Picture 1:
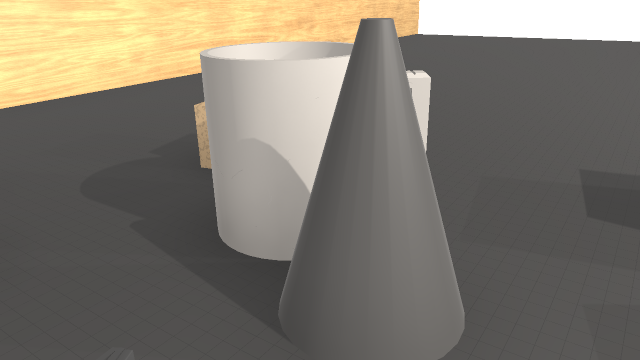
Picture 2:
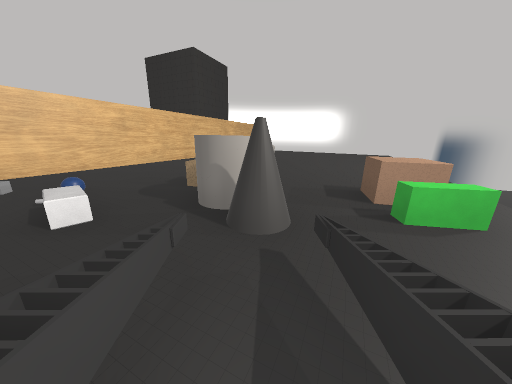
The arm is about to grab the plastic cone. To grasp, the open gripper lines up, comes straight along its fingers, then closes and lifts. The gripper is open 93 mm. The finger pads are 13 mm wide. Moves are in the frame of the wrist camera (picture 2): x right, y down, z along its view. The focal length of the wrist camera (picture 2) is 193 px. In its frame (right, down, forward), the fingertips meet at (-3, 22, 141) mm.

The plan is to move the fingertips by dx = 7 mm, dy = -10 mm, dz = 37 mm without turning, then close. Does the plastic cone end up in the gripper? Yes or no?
No

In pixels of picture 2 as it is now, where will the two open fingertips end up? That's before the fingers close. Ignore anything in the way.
(208, 204) and (309, 205)
